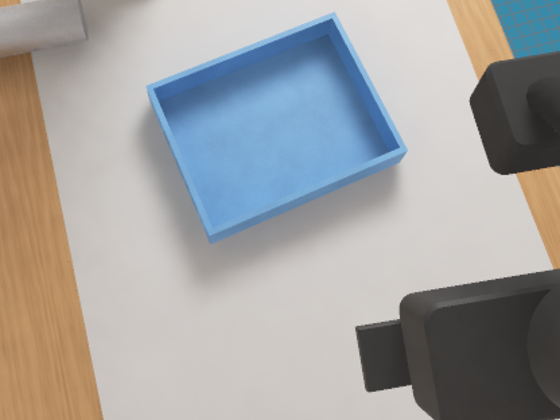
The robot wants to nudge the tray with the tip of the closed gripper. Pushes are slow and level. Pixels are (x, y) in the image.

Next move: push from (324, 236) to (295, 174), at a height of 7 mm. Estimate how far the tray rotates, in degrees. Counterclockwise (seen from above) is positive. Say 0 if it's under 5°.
0
